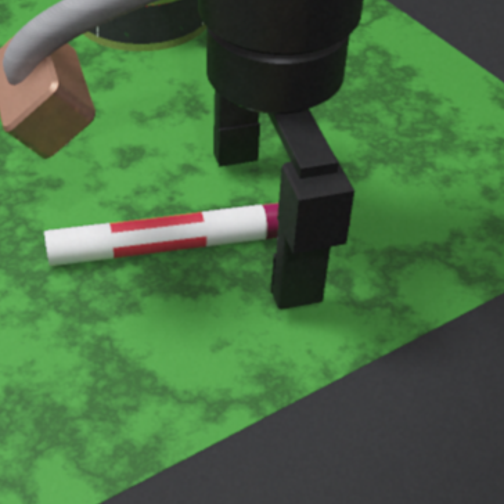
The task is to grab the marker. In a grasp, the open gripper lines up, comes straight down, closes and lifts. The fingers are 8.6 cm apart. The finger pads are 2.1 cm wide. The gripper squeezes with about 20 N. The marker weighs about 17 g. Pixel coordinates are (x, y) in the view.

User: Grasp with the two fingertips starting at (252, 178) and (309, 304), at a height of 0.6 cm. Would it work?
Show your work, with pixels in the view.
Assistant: Way in: clear.
The fingers overlap it by 1.0 cm from their tips.
Width at the pads: 1.8 cm
Once gripped, the pads press on it head-on.
Weight: about 17 g
Center of mass: (200, 230), 3.3 cm horizontally from the middle of where it's gripped
The pads can hold that.
Answer: Yes.
